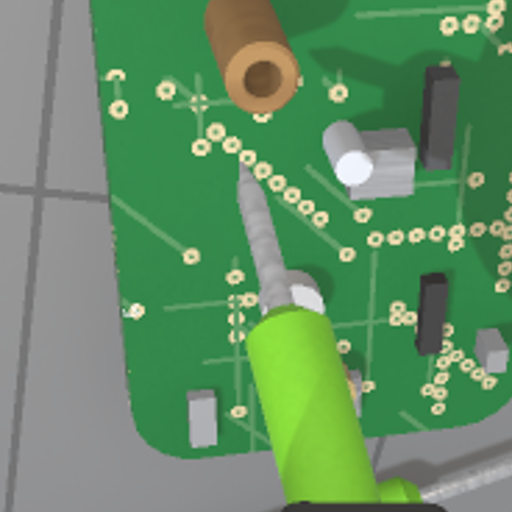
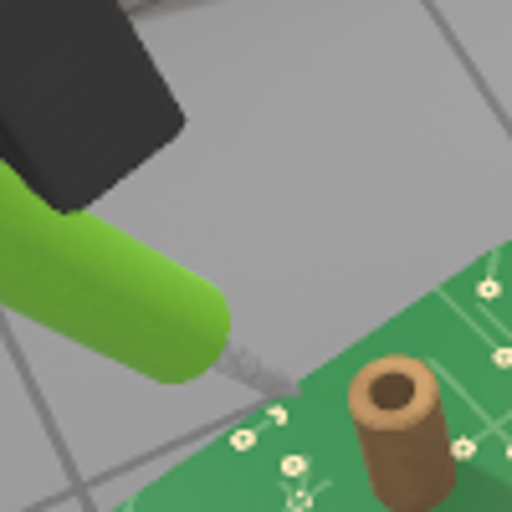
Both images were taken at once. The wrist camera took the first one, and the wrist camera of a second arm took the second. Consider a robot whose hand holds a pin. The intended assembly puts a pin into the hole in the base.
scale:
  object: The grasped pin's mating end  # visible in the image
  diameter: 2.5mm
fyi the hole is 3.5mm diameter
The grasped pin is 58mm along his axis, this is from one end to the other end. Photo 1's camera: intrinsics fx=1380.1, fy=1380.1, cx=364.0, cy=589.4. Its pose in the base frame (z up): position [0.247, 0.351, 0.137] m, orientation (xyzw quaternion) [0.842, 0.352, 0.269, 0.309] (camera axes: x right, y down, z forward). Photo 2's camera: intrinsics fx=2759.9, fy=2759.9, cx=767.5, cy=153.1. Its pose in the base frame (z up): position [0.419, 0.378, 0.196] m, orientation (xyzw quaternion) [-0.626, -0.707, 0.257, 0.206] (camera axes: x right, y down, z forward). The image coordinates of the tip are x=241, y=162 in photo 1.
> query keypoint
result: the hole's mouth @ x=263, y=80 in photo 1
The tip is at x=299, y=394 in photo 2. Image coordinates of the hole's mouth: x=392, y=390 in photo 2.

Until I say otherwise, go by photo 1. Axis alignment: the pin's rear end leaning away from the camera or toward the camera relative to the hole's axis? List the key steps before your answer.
If it were straight, the pin would be seen about 31° from end-on
It's seen about 54° from end-on
Its rear end leans 54 - 31 = 23° away from the camera, so its tip points toward the camera
Answer: Away

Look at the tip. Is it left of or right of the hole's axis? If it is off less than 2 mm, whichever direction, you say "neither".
Left

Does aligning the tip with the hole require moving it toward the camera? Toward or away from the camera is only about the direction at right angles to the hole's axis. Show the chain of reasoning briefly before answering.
Photo 1: tip at x=241, y=162, hole at x=263, y=80
Photo 2: tip at x=299, y=394, hole at x=392, y=390
Let g be the gap along the axis, d the offset away from photo 1's camera, and s the offset to the right in photo 1
s ≈ -4.5 mm
In photo 1 it looks 5.8 mm out along the axis: 0.47 g + 0.88 d + 0.03 s = 5.8
In photo 2 it looks 1.5 mm out along the axis: 0.57 g - 0.56 d - 0.6 s = 1.5
Solving: g = 3.0 mm, d = 5.2 mm
Answer: Yes
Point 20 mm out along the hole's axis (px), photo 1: x=309, y=194
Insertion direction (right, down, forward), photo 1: [-0.23, -0.71, 0.66]
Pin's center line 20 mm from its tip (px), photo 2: x=169, y=324
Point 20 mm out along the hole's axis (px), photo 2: x=353, y=235
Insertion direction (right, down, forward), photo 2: [0.03, 0.62, 0.78]
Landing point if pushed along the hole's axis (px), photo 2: x=305, y=415
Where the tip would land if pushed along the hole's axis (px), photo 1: x=236, y=146

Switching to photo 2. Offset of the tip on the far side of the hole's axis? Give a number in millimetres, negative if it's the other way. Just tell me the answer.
0.0
